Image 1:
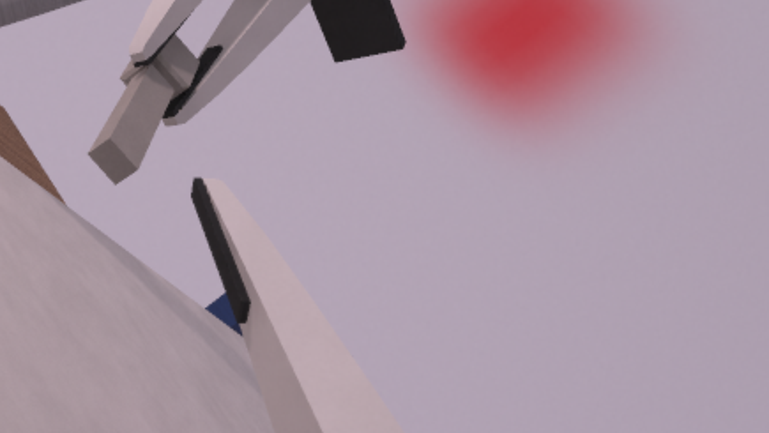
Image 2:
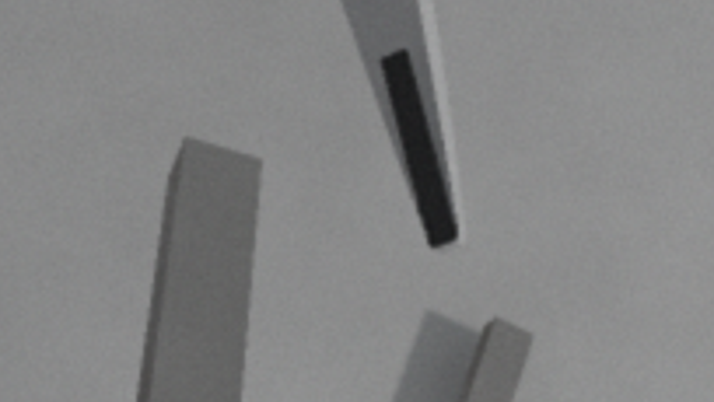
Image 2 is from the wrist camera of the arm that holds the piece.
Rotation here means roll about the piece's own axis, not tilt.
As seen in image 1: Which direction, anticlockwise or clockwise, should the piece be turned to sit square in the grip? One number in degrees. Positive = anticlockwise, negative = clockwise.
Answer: -17.4
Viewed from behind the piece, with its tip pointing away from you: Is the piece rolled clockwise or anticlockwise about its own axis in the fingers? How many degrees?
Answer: Clockwise, 17.4°
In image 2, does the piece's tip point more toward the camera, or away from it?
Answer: Away
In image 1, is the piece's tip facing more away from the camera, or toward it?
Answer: Toward
